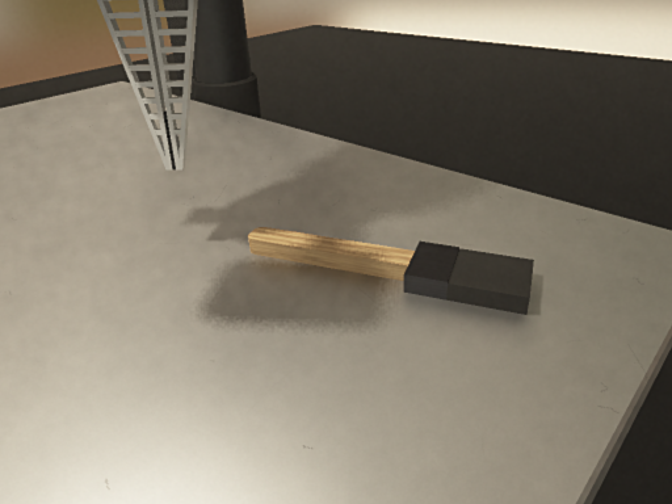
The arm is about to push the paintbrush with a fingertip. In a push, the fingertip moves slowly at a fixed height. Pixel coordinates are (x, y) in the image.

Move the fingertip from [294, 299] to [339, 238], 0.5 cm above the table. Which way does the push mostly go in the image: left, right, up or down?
up

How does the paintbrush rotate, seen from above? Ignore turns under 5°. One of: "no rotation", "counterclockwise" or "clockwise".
clockwise
